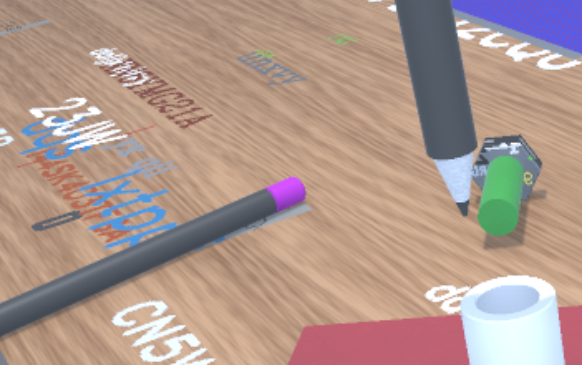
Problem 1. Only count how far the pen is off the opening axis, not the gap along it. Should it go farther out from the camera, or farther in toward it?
Farther in toward the camera, 8 mm.

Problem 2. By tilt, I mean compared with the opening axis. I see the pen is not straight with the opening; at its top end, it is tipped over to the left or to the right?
It is tipped to the left.

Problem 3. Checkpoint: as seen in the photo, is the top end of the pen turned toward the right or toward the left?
left

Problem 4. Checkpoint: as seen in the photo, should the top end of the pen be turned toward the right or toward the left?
right

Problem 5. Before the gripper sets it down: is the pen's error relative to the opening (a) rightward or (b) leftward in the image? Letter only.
b

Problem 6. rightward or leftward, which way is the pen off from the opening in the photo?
leftward

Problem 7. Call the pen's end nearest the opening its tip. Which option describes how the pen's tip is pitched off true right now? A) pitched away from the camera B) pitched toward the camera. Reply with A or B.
A
